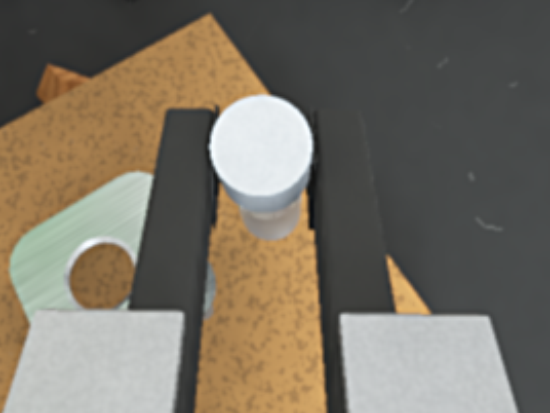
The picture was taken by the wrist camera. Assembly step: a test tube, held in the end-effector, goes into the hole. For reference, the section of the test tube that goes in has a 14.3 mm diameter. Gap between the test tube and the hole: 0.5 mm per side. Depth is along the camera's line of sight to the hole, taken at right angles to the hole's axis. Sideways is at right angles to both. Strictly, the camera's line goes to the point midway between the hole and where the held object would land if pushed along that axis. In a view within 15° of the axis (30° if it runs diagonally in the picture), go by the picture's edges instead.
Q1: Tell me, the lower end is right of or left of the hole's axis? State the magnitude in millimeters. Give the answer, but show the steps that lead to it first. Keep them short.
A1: Lower end at (270, 209), hole at (101, 274)
Gap along the axis ≈ 2.6 mm
Pushed straight in, it lands at (270, 213)
Its miss has a component of 180.6 px right
Scale that way ≈ 4.33 px/mm
Offset = 180.6 / 4.33 = 41.7 mm
So: Right, 41.7 mm
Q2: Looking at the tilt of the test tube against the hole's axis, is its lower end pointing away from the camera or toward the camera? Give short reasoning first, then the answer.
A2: Lower end at (270, 209)
50 mm back along its center line: (262, 152)
If it were straight, that would be at (274, 125)
The difference has a component of 20.0 px toward the camera
At about 5.39 px/mm, that's 20.0 / 5.39 = 3.7 mm
Its tail end leans asin(3.7 / 50) = 4° that way, so its lower end points away from the camera
So: Away
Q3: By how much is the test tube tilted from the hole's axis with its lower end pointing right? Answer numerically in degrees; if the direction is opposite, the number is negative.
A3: 4
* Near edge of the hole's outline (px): (109, 307)
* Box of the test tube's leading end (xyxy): [244, 182, 297, 237]
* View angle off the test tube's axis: 11°
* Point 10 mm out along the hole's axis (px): (92, 264)
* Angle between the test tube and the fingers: 59°
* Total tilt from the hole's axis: 6°
